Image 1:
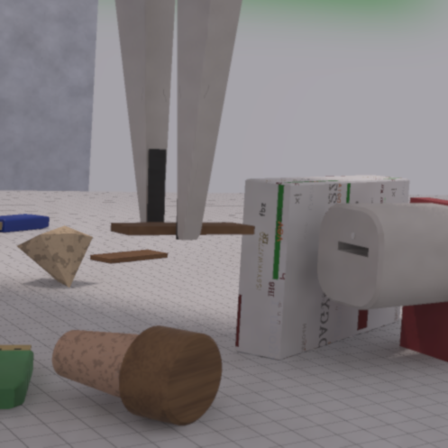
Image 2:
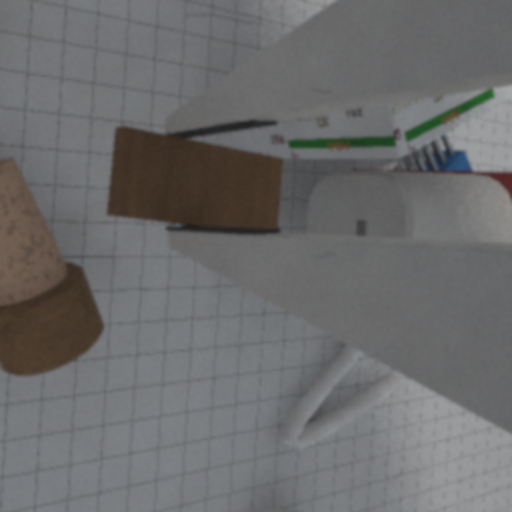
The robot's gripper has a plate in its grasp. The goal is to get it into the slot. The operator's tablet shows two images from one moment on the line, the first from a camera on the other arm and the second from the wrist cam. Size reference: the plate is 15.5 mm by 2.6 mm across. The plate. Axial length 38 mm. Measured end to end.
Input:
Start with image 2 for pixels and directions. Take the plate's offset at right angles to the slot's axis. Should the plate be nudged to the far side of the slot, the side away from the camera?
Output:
Yes
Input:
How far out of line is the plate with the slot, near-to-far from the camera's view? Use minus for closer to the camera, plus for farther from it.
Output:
-6.9 mm
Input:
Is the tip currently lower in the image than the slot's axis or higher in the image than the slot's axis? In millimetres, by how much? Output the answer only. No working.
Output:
higher, 12.9 mm
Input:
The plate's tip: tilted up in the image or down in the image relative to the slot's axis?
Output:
down
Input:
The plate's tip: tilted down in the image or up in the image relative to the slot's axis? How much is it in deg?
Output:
down, 6 degrees
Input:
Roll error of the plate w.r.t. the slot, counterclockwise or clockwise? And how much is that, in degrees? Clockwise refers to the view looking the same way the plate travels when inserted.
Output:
counterclockwise, 3 degrees
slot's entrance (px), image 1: [352, 249]
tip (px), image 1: [243, 228]
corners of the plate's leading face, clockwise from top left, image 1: [233, 222], [255, 225], [254, 234], [233, 230]
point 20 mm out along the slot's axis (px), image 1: [300, 251]
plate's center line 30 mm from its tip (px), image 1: [146, 228]
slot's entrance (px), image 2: [360, 253]
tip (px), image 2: [276, 196]
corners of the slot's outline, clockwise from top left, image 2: [356, 219], [366, 220], [364, 288], [354, 286]
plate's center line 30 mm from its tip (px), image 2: [151, 176]
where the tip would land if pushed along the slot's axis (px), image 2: [381, 197]
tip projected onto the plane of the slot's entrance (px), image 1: [328, 226]
